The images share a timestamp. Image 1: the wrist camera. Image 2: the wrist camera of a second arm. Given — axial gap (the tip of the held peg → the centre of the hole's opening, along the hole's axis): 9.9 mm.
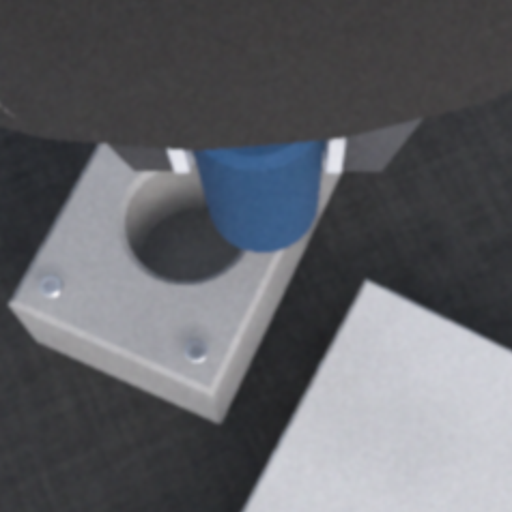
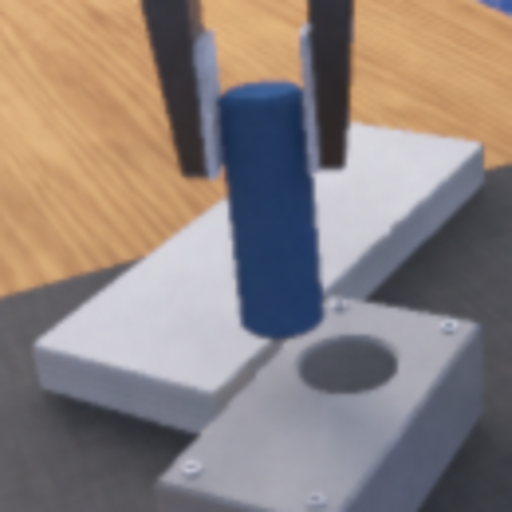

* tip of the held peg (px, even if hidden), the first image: [263, 201]
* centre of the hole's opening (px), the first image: [186, 219]
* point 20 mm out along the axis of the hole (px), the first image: [176, 173]
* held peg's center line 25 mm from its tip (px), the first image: [259, 157]
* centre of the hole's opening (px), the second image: [348, 363]
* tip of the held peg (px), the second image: [282, 325]
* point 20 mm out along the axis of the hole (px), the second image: [342, 281]
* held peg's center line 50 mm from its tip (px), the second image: [261, 94]
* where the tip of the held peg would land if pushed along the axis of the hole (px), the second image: [286, 364]
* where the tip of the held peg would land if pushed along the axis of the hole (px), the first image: [264, 222]
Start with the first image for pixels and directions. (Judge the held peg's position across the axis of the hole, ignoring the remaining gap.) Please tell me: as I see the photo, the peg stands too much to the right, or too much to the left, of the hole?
Too much to the right
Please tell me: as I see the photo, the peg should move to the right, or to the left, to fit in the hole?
To the left
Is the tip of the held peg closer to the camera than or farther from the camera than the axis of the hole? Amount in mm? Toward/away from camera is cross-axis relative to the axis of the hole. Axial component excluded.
closer, 2.4 mm
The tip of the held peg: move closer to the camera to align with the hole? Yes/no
no
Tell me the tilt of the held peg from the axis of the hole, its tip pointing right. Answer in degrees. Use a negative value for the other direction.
1
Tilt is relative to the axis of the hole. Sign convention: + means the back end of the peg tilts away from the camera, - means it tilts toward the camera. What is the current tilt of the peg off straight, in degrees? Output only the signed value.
-7
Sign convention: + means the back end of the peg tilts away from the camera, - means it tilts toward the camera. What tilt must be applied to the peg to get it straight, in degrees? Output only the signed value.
+7
